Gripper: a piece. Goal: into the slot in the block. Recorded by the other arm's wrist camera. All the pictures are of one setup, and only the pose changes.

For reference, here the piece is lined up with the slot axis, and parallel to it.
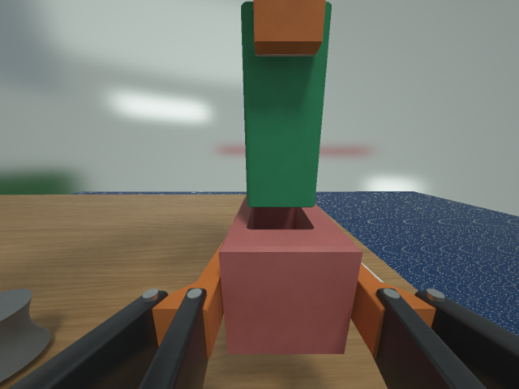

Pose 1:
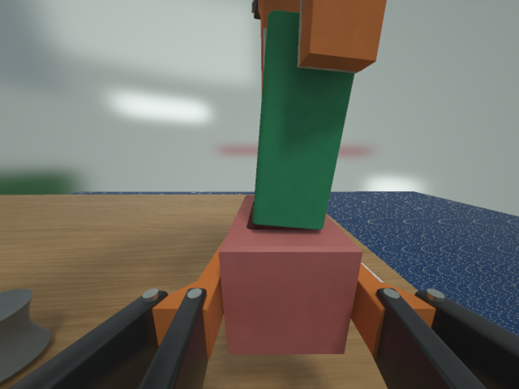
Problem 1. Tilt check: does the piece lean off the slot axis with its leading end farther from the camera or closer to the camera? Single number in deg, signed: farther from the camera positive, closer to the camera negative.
-0.5
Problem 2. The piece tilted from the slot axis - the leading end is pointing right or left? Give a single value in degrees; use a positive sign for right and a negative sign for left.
-5.2
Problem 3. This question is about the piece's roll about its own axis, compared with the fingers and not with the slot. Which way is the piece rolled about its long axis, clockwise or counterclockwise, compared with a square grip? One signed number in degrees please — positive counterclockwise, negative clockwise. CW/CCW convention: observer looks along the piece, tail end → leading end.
-11.2
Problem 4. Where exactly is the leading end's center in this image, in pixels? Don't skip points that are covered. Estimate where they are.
[282, 209]

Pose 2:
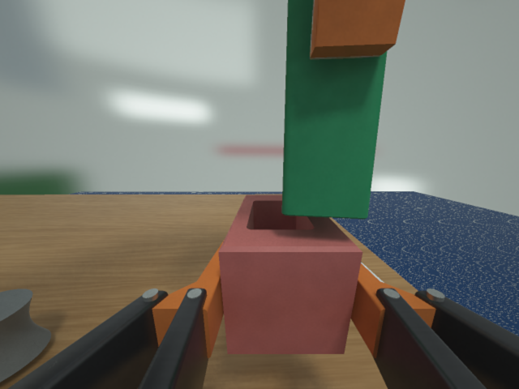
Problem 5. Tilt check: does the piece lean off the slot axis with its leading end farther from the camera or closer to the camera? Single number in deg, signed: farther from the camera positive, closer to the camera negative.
-6.6
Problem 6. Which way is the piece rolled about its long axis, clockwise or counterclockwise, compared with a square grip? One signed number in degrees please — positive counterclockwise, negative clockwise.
-5.4
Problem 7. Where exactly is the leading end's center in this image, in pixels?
[315, 205]

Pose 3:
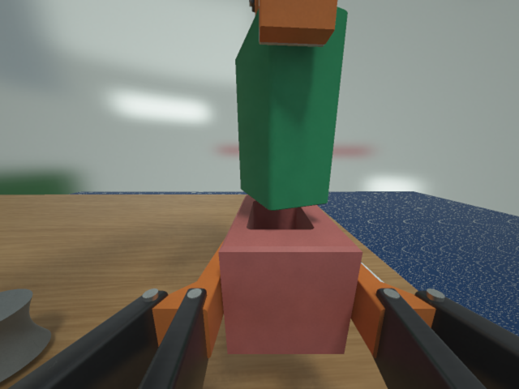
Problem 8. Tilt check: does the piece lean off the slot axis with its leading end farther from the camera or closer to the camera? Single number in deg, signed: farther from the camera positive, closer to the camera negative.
0.0
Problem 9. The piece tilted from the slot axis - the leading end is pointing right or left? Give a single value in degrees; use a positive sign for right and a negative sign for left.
0.0
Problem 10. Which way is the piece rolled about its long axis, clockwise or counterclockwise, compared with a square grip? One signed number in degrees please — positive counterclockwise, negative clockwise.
18.3
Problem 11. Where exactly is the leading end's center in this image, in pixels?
[277, 195]
